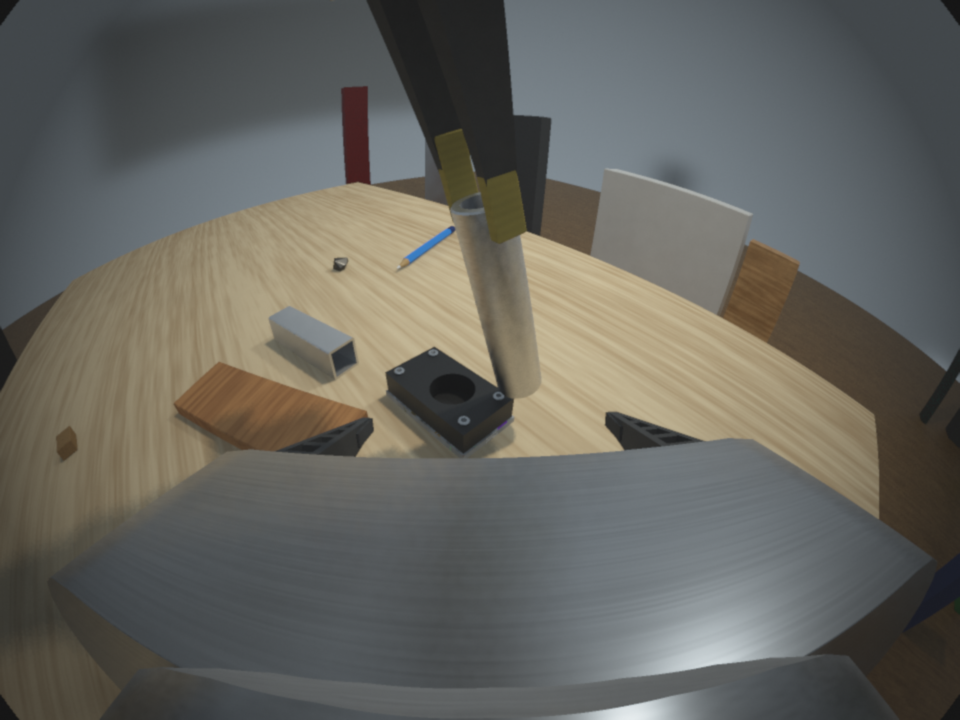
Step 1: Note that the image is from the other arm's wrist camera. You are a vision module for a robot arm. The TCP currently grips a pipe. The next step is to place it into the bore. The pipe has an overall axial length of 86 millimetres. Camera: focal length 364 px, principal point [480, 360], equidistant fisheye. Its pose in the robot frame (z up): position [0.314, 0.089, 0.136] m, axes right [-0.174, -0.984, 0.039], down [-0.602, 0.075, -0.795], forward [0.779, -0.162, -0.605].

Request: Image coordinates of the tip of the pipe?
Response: [519, 381]
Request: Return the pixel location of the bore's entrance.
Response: [452, 388]
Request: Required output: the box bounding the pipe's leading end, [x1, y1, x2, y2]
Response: [497, 365, 541, 398]
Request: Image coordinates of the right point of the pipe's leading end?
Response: [541, 378]
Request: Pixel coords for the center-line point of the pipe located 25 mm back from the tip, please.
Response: [511, 340]
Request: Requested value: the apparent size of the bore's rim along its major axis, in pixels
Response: 46 px
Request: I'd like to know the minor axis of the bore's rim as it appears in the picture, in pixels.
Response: 31 px
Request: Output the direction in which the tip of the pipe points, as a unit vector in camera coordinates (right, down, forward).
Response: [0.21, 0.71, 0.68]
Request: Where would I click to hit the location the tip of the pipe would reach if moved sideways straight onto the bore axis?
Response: [452, 370]
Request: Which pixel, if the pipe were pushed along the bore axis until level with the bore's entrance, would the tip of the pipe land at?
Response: [516, 399]
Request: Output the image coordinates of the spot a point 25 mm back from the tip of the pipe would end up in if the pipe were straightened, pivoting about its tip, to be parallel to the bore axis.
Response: [525, 335]
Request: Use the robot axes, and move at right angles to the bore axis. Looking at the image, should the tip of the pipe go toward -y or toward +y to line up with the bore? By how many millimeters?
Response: +y, 30 mm
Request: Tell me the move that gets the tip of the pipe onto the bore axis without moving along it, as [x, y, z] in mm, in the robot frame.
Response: [11.9, 29.6, 0.0]
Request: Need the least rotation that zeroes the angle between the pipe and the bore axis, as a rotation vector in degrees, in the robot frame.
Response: [15, 4, 0]
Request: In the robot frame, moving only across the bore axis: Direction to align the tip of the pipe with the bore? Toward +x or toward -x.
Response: +x
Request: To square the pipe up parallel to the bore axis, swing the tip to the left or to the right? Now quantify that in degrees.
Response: Left, 14°
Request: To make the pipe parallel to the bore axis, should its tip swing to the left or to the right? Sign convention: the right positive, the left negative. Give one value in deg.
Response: -14
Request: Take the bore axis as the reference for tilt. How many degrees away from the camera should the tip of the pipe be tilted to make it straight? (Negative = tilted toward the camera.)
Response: -7°
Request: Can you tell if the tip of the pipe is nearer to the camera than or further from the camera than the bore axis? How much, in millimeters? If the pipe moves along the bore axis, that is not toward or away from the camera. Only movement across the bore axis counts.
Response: Nearer, 5 mm
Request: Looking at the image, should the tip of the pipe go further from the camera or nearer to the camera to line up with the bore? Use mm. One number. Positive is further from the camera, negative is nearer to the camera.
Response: 5
